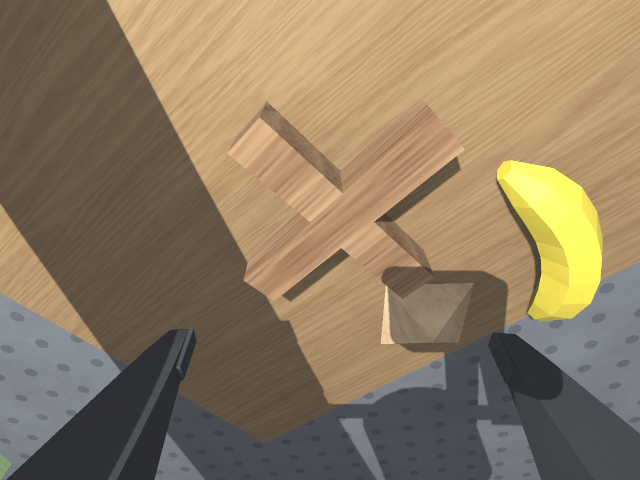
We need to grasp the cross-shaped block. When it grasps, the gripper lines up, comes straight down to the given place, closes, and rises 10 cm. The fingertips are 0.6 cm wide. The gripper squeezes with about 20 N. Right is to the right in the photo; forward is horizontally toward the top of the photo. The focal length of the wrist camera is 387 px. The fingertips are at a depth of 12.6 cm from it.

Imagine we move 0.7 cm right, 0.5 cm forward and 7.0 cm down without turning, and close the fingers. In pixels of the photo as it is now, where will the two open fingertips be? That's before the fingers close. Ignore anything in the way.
(247, 212) and (453, 215)

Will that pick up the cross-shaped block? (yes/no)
yes
